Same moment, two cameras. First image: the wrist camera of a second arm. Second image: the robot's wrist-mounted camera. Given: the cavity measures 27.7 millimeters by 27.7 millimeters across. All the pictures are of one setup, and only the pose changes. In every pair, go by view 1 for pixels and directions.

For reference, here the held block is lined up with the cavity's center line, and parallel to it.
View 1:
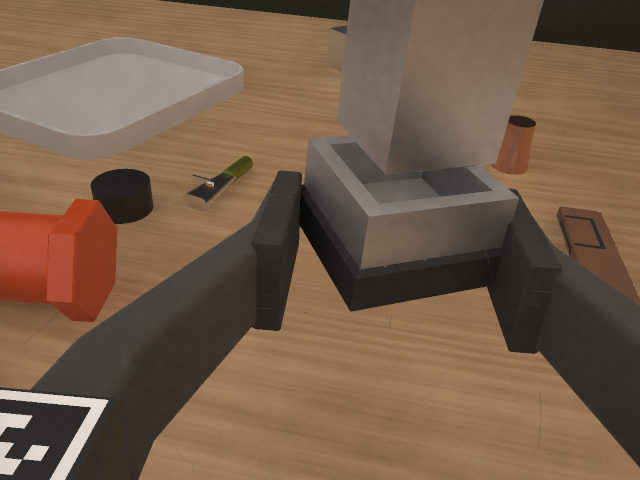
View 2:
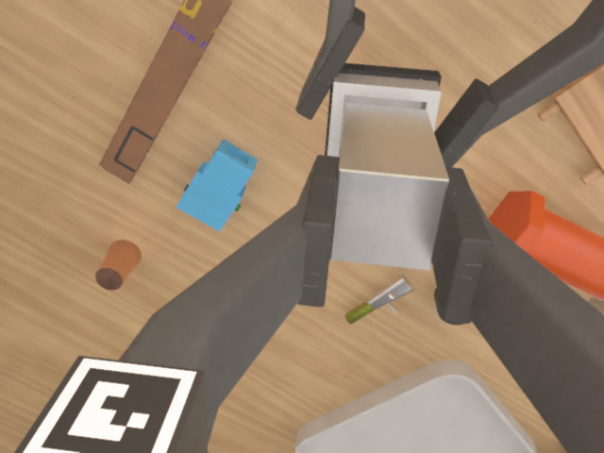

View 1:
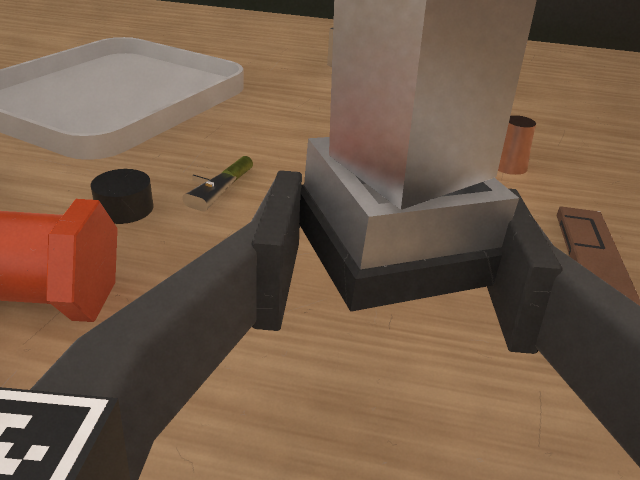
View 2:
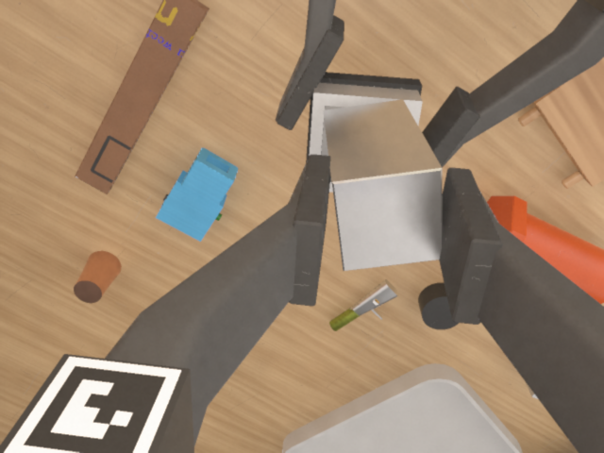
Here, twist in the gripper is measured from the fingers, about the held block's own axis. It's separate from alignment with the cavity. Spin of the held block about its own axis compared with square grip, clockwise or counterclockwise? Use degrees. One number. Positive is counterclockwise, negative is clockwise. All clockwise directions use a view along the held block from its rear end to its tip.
11
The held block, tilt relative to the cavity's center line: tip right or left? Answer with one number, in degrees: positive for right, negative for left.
4
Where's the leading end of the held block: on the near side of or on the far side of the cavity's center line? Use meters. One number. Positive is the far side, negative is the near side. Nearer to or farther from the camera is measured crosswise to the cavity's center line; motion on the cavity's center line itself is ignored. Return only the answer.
-0.0030
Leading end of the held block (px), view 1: (410, 167)
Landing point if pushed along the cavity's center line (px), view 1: (409, 172)

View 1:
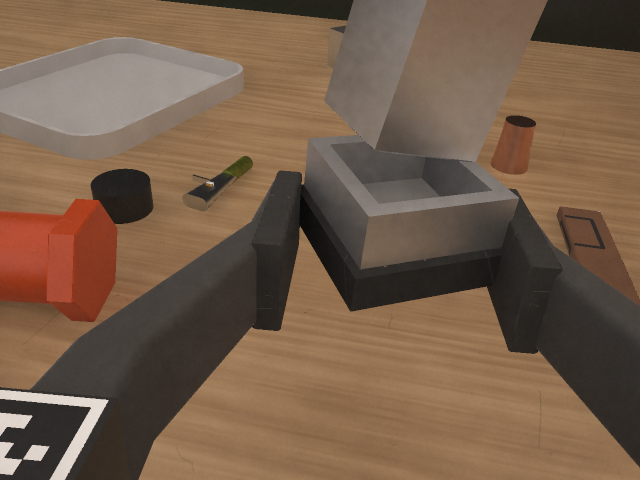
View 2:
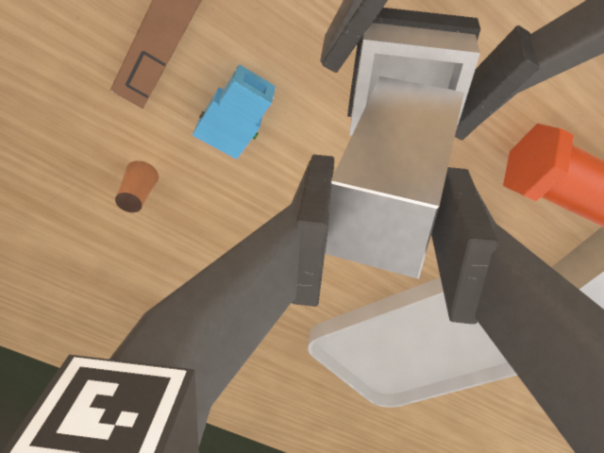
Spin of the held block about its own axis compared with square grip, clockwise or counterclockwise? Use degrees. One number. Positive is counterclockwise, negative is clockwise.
0
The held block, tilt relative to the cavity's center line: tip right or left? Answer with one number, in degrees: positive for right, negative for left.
-9
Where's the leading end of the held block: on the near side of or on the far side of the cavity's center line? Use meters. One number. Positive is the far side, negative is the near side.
0.0023
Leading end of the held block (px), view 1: (397, 132)
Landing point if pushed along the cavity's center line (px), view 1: (392, 159)

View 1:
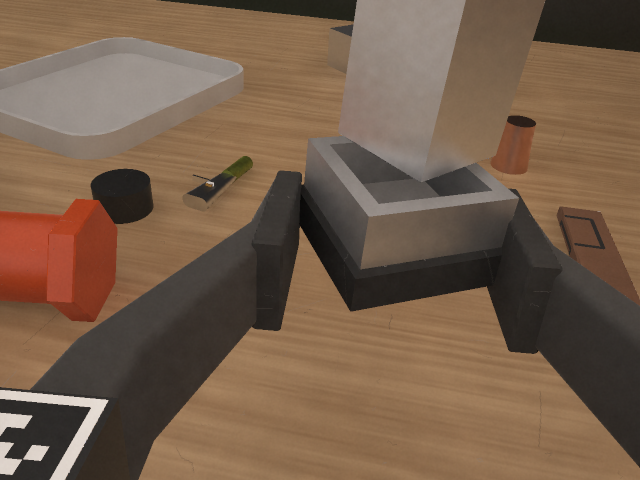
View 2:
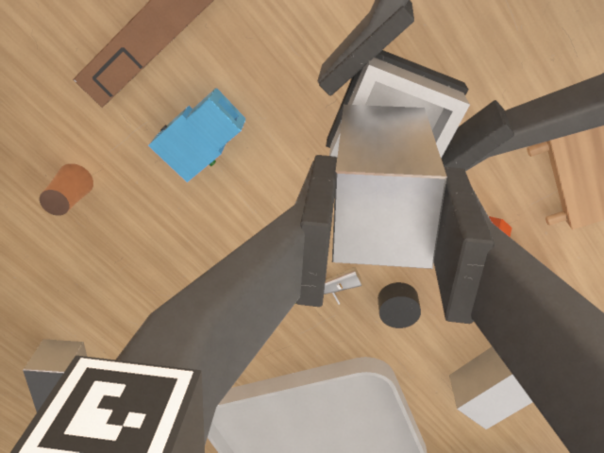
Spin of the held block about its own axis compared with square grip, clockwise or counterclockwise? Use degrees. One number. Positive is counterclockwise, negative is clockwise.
3
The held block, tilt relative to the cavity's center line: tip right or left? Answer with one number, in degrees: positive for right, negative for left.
-1
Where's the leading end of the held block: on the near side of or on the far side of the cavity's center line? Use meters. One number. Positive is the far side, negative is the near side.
0.0059
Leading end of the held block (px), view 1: (416, 145)
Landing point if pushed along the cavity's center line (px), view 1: (414, 156)

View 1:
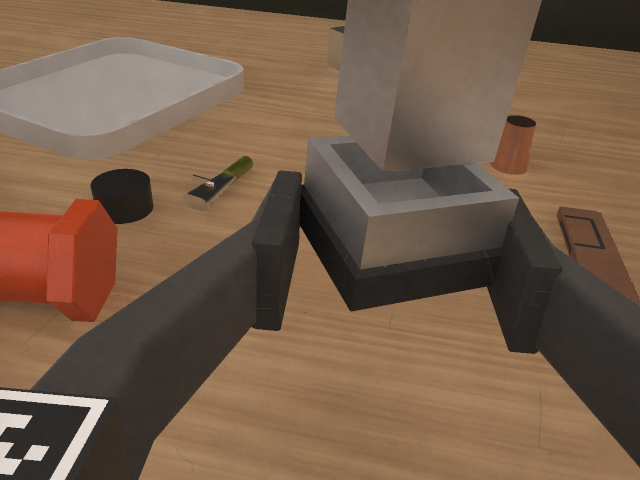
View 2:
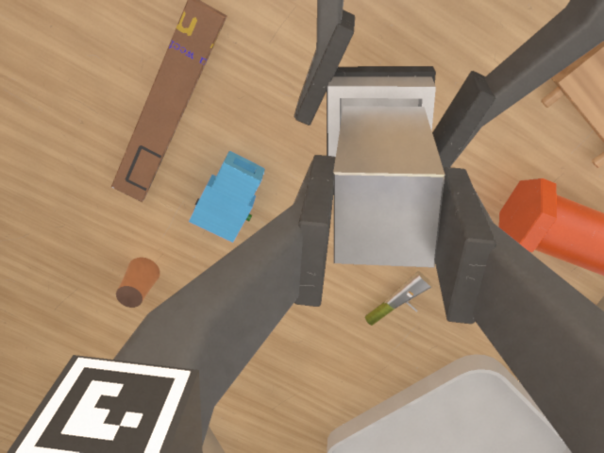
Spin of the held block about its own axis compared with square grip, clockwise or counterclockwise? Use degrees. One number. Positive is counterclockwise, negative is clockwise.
5
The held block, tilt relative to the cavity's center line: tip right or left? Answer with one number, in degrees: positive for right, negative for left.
0
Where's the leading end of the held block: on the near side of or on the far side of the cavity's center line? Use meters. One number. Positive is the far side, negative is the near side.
-0.0004
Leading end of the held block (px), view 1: (410, 140)
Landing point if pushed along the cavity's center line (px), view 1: (405, 166)

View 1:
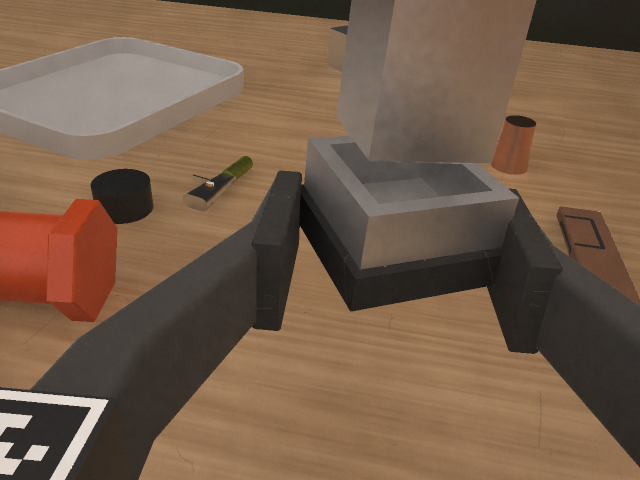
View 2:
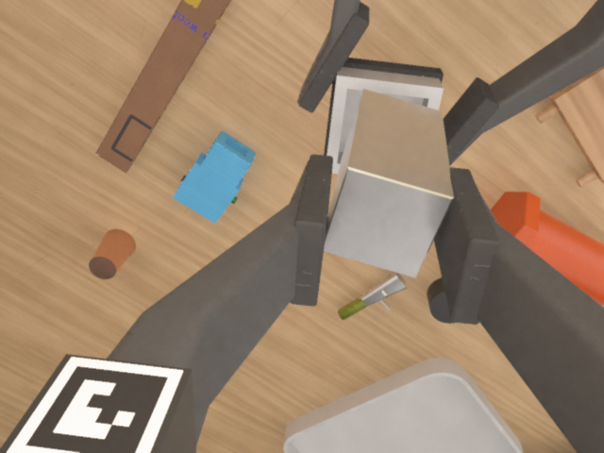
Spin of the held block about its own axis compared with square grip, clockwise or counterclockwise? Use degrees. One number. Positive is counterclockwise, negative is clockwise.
-10
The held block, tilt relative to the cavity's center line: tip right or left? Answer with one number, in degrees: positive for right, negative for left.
0
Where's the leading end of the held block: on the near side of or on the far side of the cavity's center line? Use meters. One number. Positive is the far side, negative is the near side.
-0.0029
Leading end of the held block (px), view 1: (408, 140)
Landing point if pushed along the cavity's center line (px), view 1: (402, 171)
